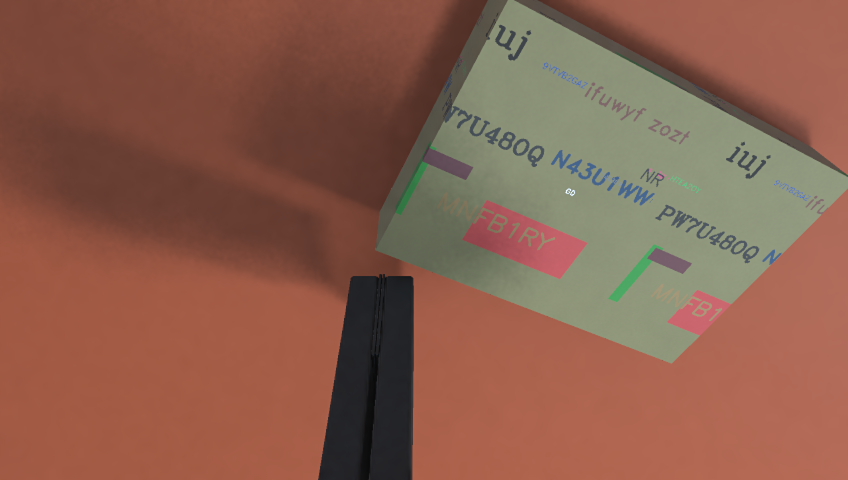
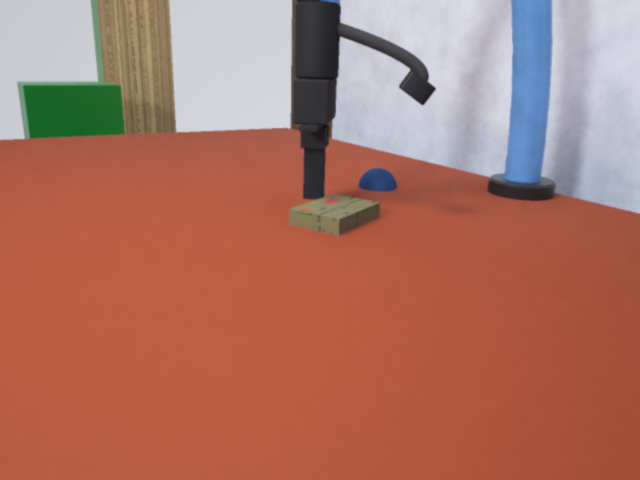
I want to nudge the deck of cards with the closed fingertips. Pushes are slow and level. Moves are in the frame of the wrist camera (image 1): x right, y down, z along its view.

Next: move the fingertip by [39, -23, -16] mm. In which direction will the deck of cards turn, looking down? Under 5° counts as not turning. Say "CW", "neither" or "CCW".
CW

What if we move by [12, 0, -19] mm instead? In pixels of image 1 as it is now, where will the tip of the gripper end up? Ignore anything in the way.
[428, 318]
